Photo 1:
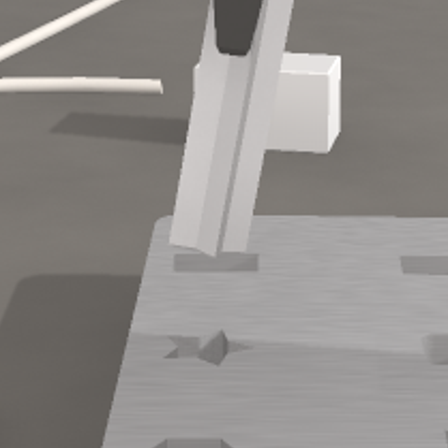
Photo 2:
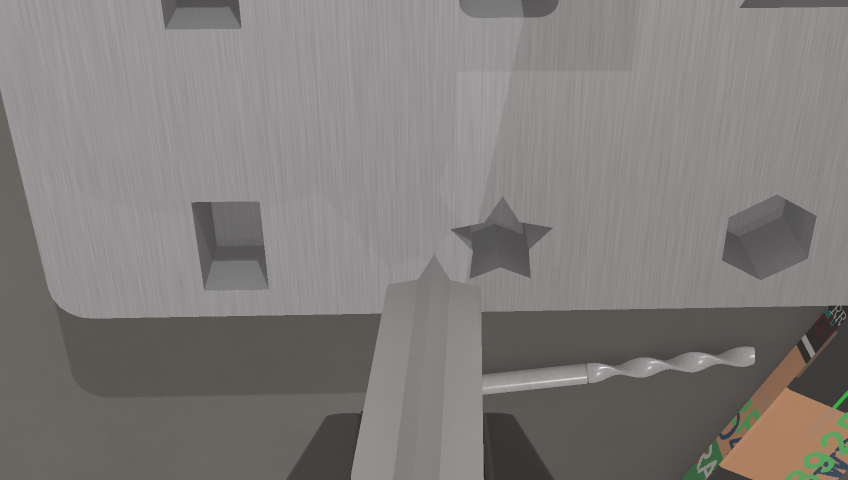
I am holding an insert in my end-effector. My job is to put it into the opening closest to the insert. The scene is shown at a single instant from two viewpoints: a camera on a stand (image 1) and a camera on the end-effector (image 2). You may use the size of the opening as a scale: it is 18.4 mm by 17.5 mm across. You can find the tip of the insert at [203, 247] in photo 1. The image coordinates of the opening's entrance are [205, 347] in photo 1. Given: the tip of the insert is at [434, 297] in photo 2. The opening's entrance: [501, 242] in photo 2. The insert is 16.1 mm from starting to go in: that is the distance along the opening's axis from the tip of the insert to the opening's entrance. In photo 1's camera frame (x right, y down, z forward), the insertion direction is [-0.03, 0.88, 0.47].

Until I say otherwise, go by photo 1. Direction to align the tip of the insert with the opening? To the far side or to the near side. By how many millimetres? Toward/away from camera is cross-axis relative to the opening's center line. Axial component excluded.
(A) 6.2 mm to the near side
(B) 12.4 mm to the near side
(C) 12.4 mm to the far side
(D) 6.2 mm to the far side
B

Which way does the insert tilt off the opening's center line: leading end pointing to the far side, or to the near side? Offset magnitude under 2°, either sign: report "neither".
near side

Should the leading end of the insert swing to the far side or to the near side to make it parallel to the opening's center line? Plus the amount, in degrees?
far side, 3°

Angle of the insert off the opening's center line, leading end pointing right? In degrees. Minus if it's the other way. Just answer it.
-11

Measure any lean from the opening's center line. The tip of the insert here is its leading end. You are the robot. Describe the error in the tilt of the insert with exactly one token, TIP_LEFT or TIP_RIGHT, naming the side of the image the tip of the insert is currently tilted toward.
TIP_LEFT

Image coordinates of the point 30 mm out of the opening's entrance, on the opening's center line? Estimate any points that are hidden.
[201, 197]

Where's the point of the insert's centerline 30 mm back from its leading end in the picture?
[230, 95]

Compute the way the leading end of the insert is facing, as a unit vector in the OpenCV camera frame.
[-0.22, 0.89, 0.40]

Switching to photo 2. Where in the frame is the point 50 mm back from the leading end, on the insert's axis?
[419, 464]

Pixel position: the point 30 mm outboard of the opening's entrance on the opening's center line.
[515, 344]

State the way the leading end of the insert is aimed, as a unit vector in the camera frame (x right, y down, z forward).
[0.03, -0.36, 0.93]

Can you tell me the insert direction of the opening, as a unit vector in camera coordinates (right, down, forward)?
[-0.02, -0.53, 0.85]

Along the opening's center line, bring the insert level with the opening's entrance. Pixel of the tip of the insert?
[432, 246]

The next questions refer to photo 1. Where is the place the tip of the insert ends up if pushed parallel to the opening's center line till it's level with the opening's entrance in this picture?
[205, 323]

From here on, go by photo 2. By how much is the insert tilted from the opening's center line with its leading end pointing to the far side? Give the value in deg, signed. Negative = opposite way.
+11

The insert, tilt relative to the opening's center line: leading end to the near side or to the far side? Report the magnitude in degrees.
far side, 11°

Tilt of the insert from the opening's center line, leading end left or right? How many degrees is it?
right, 2°

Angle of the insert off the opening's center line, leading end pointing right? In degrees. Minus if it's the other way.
+2
